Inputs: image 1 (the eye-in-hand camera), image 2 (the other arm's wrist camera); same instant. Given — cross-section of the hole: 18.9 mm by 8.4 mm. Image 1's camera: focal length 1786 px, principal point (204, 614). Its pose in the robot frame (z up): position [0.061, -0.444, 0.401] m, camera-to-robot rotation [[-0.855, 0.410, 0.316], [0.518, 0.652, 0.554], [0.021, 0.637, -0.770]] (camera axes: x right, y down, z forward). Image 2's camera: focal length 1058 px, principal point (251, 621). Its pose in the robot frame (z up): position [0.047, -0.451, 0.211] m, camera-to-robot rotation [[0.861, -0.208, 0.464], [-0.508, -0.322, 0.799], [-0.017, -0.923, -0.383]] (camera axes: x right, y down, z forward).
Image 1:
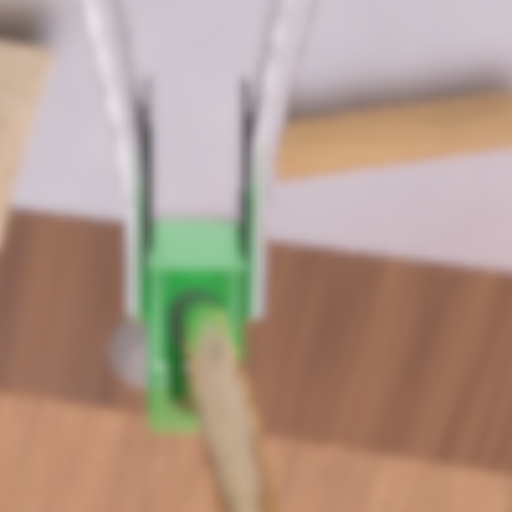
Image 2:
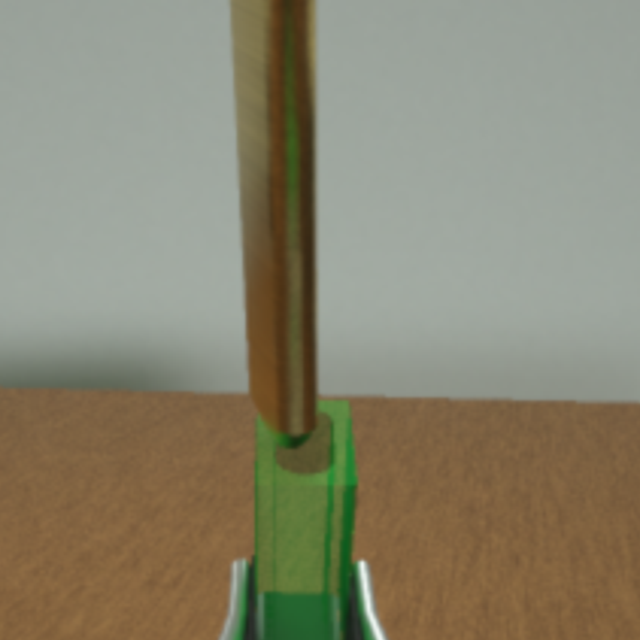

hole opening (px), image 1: (194, 351)
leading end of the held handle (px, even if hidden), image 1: (216, 351)
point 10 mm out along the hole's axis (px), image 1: (194, 369)
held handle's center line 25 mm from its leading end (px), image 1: (225, 400)
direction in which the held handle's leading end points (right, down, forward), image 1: [-0.04, -0.39, 0.92]
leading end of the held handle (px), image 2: (283, 432)
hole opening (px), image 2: (304, 439)
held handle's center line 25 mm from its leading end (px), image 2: (278, 257)
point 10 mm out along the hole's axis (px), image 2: (306, 375)
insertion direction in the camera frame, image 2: [0.00, 0.77, 0.63]
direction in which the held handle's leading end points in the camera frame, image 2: [0.04, 0.77, 0.63]
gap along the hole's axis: 1.4 mm
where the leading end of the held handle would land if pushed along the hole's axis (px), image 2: (283, 440)
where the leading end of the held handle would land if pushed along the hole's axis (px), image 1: (216, 349)

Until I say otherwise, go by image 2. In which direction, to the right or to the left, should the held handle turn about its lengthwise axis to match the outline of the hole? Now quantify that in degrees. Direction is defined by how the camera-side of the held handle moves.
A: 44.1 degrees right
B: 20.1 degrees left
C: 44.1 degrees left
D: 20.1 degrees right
B

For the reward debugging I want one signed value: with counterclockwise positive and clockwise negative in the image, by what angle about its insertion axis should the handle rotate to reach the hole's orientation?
-20.1°

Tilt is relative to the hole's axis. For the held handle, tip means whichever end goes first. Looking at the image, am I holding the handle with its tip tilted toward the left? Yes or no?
No

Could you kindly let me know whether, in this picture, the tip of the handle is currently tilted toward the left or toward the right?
The tip is tilted toward the right.

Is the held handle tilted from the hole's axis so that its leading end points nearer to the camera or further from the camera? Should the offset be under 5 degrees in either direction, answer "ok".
ok

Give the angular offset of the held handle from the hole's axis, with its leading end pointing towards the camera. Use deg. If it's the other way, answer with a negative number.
-0.1

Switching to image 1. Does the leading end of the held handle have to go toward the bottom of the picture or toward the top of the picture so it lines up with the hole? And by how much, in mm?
0.3 mm down

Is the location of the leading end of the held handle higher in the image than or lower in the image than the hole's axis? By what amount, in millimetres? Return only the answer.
0.3 mm higher
